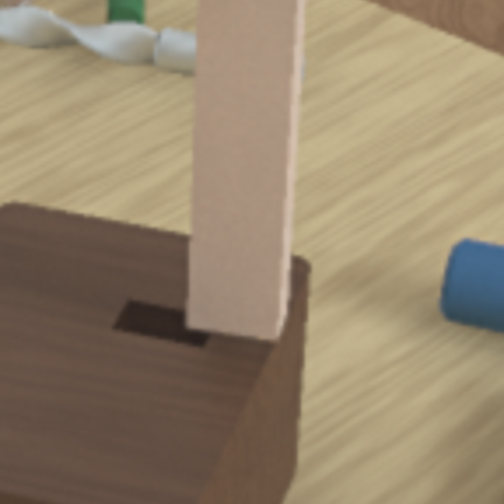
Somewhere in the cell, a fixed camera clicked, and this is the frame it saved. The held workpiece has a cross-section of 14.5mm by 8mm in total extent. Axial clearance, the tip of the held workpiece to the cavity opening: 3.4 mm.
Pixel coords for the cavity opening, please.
(165, 323)
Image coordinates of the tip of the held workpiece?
(237, 323)
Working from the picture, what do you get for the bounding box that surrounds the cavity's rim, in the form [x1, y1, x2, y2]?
[110, 299, 219, 348]
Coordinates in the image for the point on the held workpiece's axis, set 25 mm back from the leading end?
(243, 191)
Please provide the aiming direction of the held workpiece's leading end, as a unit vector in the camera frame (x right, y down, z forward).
[0.00, 0.83, 0.56]
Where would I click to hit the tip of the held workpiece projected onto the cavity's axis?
(166, 306)
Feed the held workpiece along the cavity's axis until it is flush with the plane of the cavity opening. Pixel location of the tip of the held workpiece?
(236, 340)
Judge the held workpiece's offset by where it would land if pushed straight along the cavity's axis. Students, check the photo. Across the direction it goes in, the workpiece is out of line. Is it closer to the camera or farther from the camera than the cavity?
Closer
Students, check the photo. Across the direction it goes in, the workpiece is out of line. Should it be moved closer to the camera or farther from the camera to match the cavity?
Farther
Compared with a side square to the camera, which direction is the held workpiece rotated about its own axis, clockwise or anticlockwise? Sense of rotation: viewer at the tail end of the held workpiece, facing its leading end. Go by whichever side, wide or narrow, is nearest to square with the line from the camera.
Clockwise
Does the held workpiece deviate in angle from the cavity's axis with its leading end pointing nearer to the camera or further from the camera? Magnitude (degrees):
1.3 degrees further
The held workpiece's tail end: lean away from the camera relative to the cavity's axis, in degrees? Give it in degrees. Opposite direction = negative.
-1.3
